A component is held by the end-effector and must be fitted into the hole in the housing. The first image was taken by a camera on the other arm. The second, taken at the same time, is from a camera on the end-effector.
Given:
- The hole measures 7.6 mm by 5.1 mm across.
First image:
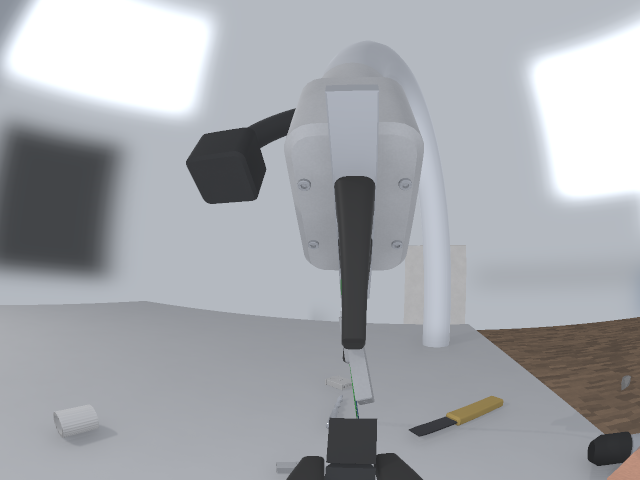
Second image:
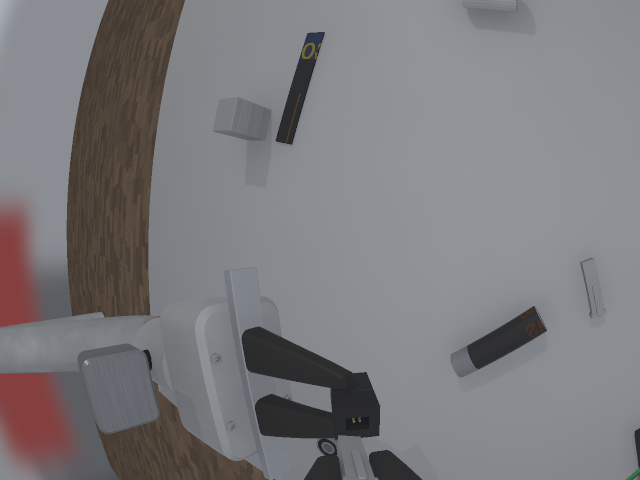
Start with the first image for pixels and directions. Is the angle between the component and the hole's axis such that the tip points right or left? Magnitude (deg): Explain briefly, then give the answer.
Tip at (365, 401)
10 mm back along its center line: (360, 369)
If it were straight, that would be at (366, 368)
The difference has a component of 6.3 px left
At about 3.47 px/mm, that's 6.3 / 3.47 = 1.8 mm
Its rear end leans asin(1.8 / 10) = 10° that way, so its tip points right
Final answer: 10° right
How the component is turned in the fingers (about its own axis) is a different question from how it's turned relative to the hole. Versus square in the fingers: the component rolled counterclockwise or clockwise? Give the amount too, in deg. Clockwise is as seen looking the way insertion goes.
10° clockwise
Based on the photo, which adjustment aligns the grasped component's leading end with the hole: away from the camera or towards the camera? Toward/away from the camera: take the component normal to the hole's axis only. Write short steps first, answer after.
The first image: tip at (365, 401), hole at (353, 422)
The second image: tip at (348, 441), hole at (357, 423)
Let g be the gap along the axis, d the offset away from the first image's camera, and s the offset to the right in the first image
s ≈ 3.3 mm
In the first image it looks 5.9 mm out along the axis: 0.99 g - 0.14 d = 5.9
In the second image it looks -4.1 mm across the axis (right is positive): 0.98 d - 0.2 s = -4.1
Solving: g = 5.5 mm, d = -3.5 mm
Final answer: Away
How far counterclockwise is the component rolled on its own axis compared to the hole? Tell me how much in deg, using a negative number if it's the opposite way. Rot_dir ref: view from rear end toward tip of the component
-10
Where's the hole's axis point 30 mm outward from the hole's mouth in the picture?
(356, 328)
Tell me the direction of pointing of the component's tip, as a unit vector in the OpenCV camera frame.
[0.10, 0.74, -0.67]
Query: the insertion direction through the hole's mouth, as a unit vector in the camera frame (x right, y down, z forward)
[-0.08, 0.75, -0.65]
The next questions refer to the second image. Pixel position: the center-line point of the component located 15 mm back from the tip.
(353, 464)
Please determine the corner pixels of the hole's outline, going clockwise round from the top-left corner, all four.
(345, 418), (368, 416), (368, 428), (346, 430)
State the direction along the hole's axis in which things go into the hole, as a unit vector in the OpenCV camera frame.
[-0.02, 0.00, 1.00]
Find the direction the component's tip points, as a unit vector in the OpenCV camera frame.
[-0.02, 0.18, 0.98]
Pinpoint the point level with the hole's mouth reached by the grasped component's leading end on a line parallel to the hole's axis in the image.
(346, 432)
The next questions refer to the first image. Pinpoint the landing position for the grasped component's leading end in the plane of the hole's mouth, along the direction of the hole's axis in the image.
(365, 420)
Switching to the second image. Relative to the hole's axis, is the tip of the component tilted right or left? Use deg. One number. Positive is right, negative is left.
-2
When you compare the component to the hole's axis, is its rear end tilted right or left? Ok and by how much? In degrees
2° right
